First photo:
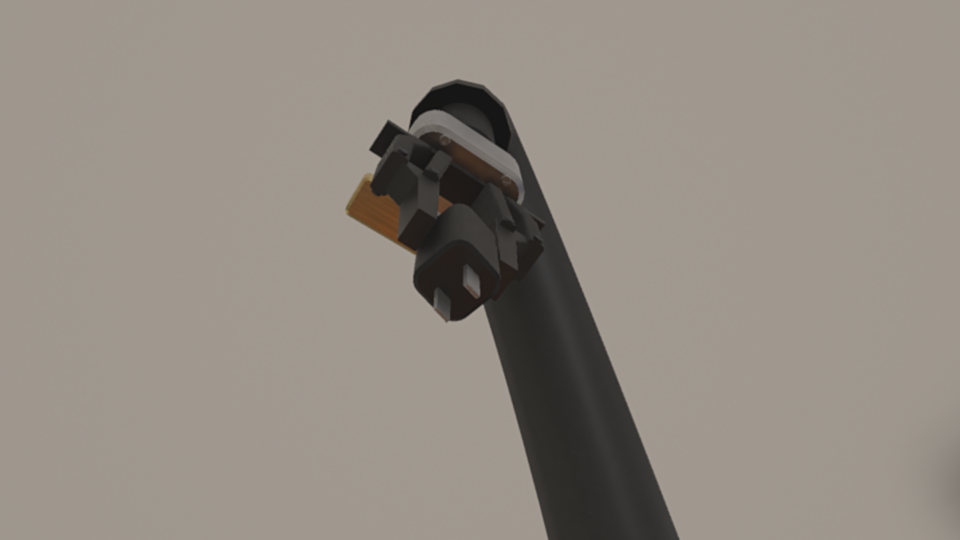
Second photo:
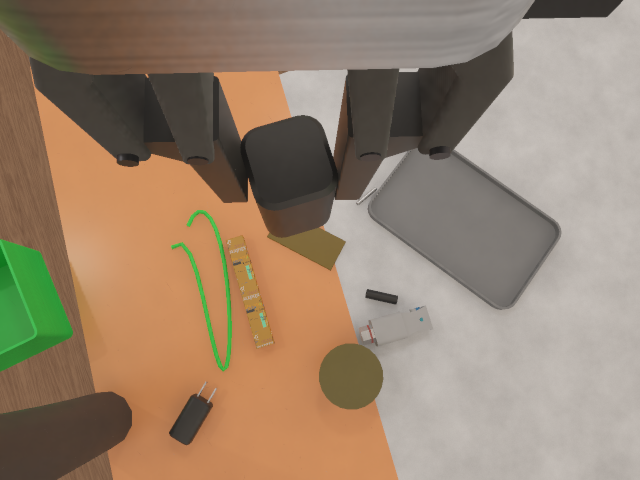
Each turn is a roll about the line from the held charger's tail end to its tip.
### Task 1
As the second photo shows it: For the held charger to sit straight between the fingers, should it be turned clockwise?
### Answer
Yes
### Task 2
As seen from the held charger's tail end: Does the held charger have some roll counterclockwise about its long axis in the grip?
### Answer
Yes
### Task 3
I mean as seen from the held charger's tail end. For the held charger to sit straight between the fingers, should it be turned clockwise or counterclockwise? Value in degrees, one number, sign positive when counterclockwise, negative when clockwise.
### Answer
-15
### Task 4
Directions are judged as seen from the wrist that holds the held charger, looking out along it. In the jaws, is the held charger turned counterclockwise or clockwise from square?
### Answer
Counterclockwise
